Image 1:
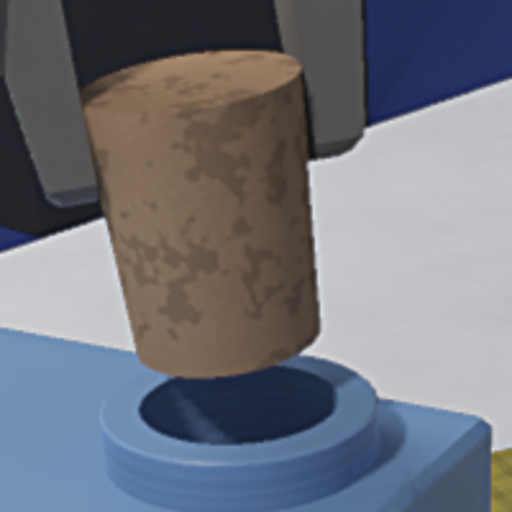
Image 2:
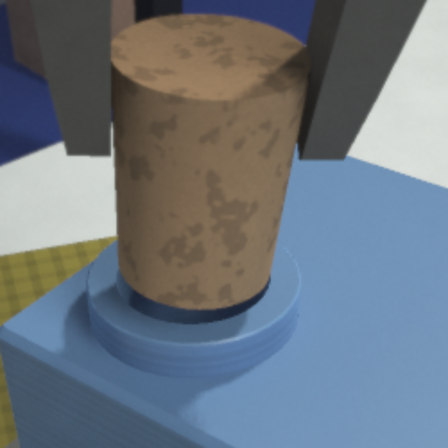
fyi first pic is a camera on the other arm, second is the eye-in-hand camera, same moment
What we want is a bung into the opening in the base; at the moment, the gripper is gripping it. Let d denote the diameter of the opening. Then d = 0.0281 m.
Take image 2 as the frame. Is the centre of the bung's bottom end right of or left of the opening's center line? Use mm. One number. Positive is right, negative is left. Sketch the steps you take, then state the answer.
Bottom at (194,262), opening at (193,276)
Gap along the axis ≈ 7.1 mm
Pushed straight in, it lands at (195,296)
Its miss has a component of 1.8 px right
Scale that way ≈ 5.58 px/mm
Offset = 1.8 / 5.58 = 0.3 mm
Answer: 0.3
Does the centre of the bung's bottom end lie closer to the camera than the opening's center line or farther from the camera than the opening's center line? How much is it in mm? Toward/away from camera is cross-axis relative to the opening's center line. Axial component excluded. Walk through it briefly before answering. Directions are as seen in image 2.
Image 2: bottom at (194,262), opening at (193,276)
Image 1: bottom at (228,338), opening at (238,402)
Let g be the gap along the axis, d the offset away from image 2's camera, and s the offset to the right in image 2
s ≈ 0.3 mm
In image 2 it looks 2.2 mm out along the axis: 0.82 g + 0.58 d = 2.2
In image 1 it looks 9.0 mm out along the axis: 0.92 g - 0.4 d - 0.03 s = 9.0
Solving: g = 7.1 mm, d = -6.2 mm
Answer: closer, 6.2 mm
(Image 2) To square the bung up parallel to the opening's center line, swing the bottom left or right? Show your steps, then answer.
Bottom at (194,262)
30 mm back along its center line: (207,93)
If it were straight, that would be at (191,93)
The difference has a component of 15.9 px right
At about 6.71 px/mm, that's 15.9 / 6.71 = 2.4 mm
Its back end leans asin(2.4 / 30) = 5° that way, so its bottom points left
Answer: right
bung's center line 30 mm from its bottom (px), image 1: (195,126)
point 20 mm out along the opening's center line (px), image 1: (229,264)
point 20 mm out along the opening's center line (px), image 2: (191,176)
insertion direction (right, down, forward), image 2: [0.04, 0.70, 0.72]
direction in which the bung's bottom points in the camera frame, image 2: [-0.04, 0.70, 0.72]
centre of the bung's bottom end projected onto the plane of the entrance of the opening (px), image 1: (231,385)
